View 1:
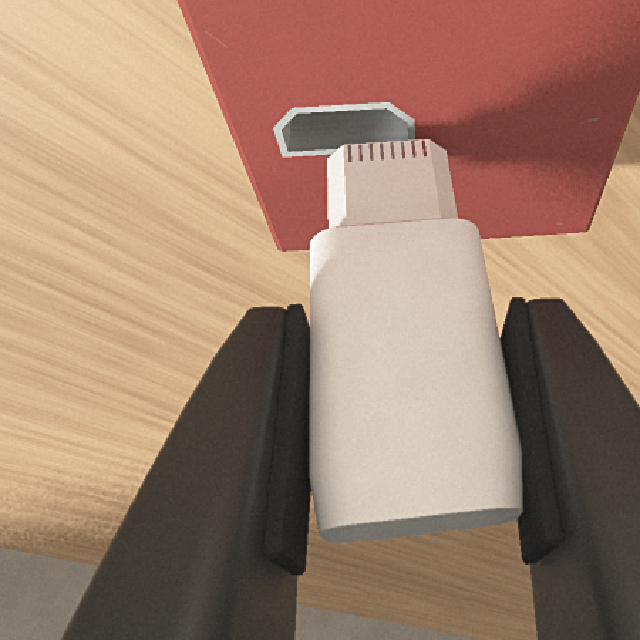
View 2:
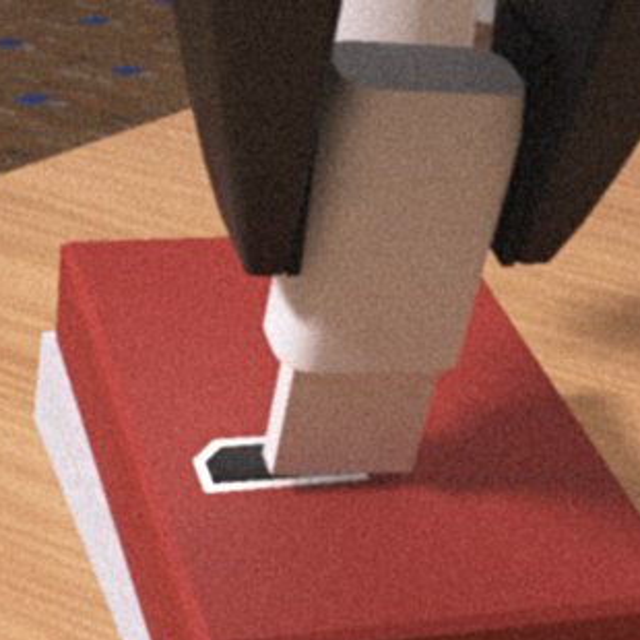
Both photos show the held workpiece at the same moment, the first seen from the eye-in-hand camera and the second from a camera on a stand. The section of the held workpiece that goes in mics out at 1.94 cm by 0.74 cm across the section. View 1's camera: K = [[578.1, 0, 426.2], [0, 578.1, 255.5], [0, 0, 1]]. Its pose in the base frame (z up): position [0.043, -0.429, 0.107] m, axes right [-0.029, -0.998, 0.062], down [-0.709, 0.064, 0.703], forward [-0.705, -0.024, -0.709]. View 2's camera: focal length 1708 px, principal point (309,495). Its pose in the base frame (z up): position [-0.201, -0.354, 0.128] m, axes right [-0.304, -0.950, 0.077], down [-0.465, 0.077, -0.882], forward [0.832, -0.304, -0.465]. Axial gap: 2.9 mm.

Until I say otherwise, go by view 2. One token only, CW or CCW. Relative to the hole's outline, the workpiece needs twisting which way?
CCW
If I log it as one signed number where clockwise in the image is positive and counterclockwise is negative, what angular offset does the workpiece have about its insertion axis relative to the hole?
2°
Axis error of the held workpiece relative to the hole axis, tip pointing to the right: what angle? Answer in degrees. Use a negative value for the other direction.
-2
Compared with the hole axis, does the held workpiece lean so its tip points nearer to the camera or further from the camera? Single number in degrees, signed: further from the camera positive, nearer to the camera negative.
0
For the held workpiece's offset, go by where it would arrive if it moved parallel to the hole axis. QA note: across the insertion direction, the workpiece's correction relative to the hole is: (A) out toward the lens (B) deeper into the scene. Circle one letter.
B
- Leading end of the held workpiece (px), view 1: (387,157)
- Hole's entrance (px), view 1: (345,130)
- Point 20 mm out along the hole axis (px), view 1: (343,229)
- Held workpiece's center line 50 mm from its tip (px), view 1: (417,473)
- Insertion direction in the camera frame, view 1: [-0.07, -0.83, 0.56]
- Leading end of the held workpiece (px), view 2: (334,456)
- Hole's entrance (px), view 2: (277,460)
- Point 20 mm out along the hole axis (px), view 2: (297,336)
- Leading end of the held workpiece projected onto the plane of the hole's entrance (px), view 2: (331,474)
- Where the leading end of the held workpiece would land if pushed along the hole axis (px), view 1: (386,144)
